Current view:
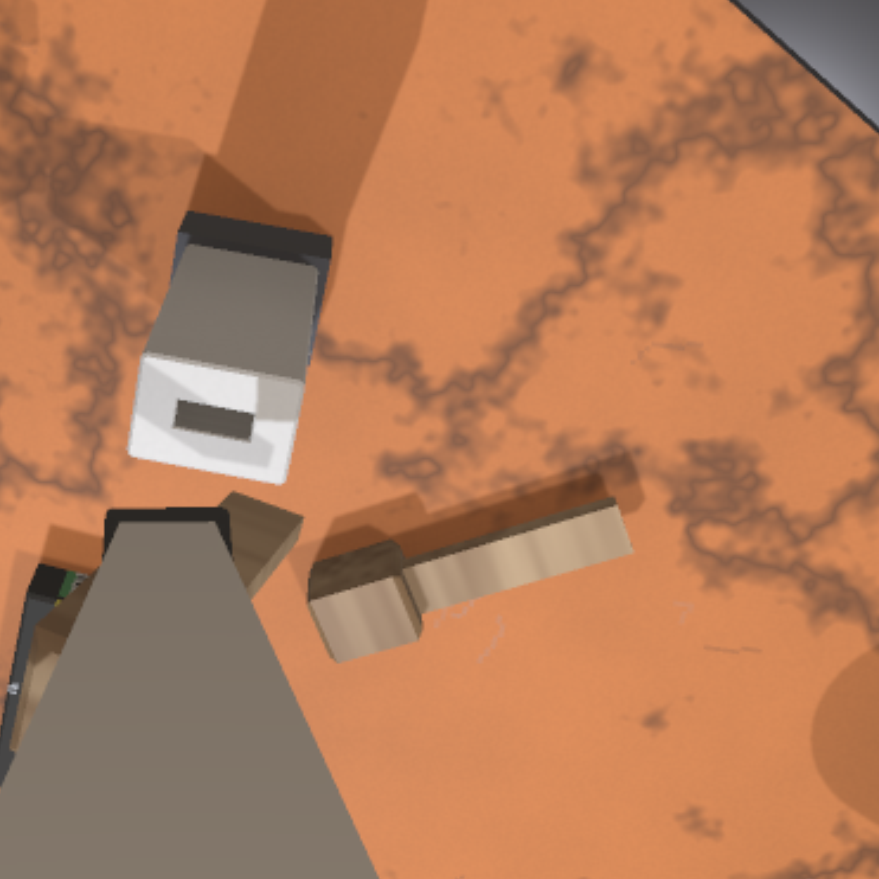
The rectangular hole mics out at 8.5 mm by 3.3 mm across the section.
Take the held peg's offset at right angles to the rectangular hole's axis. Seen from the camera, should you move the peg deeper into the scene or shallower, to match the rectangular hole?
Shallower

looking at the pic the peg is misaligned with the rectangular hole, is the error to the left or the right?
to the right

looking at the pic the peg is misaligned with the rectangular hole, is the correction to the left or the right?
to the left

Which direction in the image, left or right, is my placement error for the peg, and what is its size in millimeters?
Right, 7 mm

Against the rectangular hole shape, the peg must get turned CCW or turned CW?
CCW

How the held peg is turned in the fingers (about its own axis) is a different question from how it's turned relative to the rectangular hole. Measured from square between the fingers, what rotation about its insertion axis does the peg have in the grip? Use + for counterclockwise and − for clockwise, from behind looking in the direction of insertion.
-9°

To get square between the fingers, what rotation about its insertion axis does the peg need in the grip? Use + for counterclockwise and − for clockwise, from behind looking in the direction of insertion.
9°

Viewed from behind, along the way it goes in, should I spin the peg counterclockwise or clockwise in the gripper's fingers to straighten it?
counterclockwise

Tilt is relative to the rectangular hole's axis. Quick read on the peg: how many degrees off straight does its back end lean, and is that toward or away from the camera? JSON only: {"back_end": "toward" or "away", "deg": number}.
{"back_end": "toward", "deg": 5}

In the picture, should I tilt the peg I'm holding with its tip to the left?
Yes

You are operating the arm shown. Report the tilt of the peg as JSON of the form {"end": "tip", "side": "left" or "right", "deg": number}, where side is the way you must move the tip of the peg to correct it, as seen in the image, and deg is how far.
{"end": "tip", "side": "left", "deg": 14}

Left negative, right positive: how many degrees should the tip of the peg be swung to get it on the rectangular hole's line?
-14°
